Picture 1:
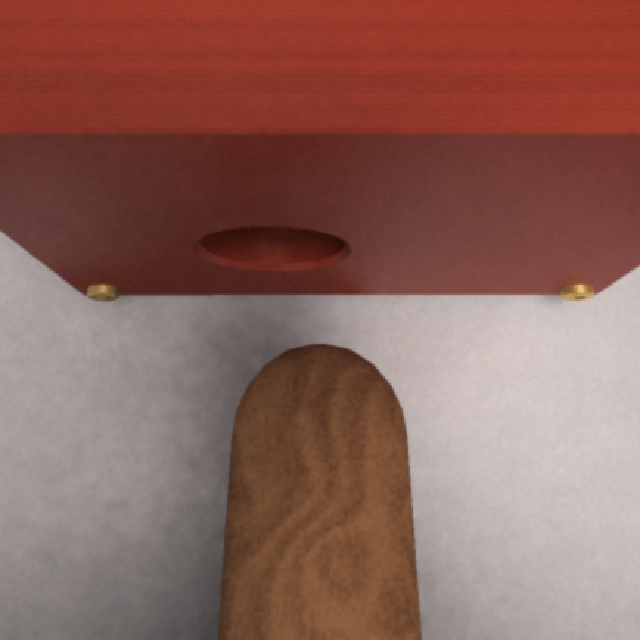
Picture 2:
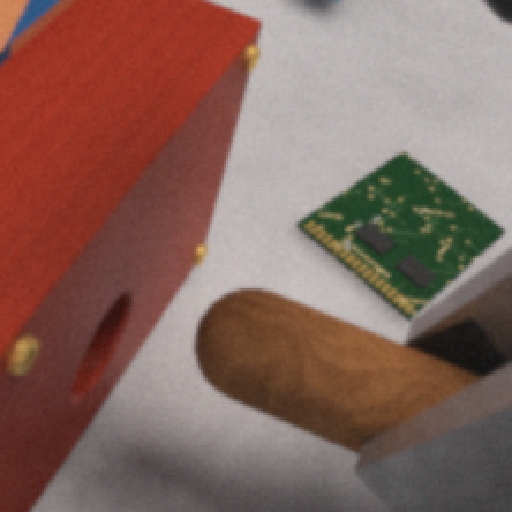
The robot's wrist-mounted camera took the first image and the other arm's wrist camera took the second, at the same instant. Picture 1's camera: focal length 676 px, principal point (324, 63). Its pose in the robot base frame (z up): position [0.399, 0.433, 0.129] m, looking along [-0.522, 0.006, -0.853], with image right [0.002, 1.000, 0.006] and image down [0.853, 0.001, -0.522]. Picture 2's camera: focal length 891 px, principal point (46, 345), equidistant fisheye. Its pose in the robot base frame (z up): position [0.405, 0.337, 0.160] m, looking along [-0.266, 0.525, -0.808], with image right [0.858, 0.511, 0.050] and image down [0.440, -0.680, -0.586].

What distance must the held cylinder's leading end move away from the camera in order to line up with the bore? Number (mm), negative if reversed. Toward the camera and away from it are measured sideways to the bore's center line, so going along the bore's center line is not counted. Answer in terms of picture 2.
3.6
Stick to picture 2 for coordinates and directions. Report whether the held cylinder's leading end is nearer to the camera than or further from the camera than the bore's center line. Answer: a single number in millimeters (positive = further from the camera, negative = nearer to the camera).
-3.6
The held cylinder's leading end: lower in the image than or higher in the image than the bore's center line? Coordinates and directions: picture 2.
higher
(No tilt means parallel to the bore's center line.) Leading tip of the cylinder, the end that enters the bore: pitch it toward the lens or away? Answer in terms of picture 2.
Toward the lens
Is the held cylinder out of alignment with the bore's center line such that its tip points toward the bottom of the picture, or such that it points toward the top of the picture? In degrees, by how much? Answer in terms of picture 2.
4° down
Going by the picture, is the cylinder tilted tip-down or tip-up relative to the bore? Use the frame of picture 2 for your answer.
tip-down
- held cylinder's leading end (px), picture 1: (319, 347)
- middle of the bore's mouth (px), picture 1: (272, 251)
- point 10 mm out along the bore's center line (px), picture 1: (269, 324)
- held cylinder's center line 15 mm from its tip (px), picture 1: (319, 493)
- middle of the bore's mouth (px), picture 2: (103, 346)
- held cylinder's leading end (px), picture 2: (200, 324)
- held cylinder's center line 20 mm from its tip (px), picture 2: (306, 368)
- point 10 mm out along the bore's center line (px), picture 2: (152, 371)
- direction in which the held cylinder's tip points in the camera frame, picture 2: [-0.86, -0.38, 0.35]
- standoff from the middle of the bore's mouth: 14.5 mm
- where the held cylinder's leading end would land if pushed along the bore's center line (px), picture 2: (127, 288)
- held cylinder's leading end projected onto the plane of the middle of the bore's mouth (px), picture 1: (319, 230)
